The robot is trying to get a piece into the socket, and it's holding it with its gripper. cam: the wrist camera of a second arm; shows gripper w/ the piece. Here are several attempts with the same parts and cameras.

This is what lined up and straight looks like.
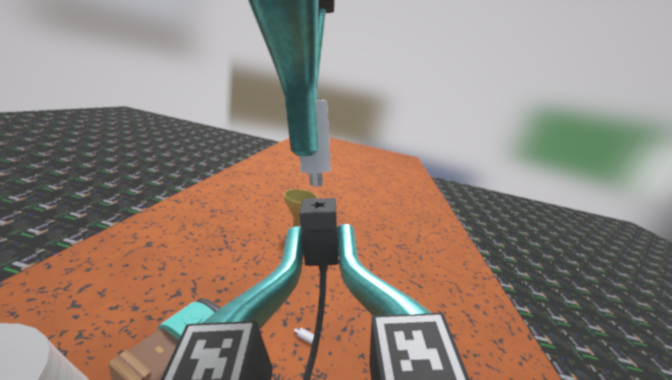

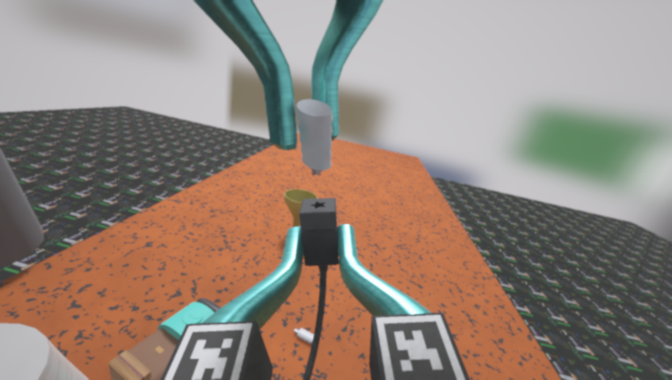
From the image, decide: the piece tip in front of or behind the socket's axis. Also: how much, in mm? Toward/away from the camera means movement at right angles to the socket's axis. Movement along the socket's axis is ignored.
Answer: 3.8 mm behind
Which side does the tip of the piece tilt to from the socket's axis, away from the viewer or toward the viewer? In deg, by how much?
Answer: 34 degrees away
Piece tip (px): [316, 171]
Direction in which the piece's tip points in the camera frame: [-0.02, 0.55, 0.84]
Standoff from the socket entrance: 11.7 mm
